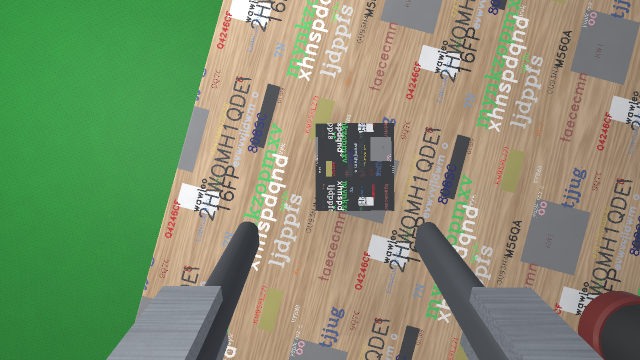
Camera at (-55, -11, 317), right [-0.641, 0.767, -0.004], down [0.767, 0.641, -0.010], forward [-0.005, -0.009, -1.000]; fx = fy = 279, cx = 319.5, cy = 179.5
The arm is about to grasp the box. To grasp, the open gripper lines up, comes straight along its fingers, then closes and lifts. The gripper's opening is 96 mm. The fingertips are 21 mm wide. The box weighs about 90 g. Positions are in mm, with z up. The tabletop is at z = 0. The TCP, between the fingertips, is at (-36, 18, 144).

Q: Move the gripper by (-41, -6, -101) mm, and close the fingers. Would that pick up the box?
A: Yes.
